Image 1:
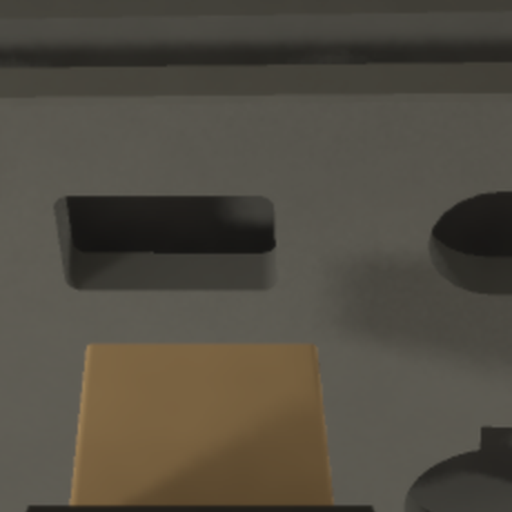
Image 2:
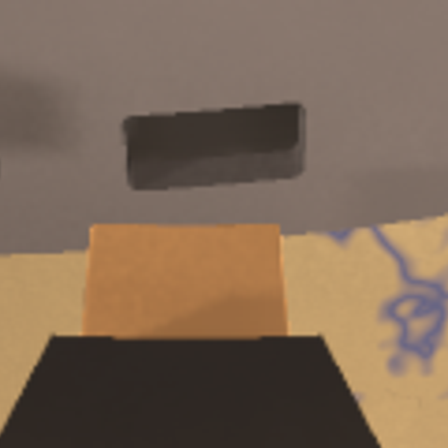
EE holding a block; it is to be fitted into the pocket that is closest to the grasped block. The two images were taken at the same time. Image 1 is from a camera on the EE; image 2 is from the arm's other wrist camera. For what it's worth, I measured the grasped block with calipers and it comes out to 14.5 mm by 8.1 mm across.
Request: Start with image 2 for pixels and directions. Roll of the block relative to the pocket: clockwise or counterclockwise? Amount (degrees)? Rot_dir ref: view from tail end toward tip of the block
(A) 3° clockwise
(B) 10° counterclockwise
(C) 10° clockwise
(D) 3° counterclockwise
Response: A
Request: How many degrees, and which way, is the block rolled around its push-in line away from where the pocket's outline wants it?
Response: 3° clockwise.
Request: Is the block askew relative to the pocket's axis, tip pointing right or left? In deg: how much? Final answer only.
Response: 3° right
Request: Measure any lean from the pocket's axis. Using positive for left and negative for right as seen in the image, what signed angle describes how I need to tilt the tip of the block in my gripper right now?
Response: 3°
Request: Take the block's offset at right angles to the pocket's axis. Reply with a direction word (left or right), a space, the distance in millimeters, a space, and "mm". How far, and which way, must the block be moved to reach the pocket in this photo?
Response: right 3.2 mm
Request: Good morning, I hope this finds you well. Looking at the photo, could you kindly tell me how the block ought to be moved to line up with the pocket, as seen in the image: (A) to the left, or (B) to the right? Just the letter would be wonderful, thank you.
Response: B
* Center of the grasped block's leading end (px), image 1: [201, 385]
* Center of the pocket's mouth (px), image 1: [166, 244]
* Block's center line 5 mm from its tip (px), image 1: [201, 457]
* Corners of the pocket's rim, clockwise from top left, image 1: [51, 196], [273, 195], [277, 291], [66, 290]
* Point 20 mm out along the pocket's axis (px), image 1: [139, 506]
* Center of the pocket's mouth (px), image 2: [214, 149]
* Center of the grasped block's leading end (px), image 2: [185, 255]
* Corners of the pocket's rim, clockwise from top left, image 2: [118, 116], [306, 101], [304, 177], [128, 192]
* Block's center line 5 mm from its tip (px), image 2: [185, 305]
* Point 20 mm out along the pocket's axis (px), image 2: [235, 334]
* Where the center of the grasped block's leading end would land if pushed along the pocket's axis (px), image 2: [178, 152]
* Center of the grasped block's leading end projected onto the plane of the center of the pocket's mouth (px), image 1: [210, 244]
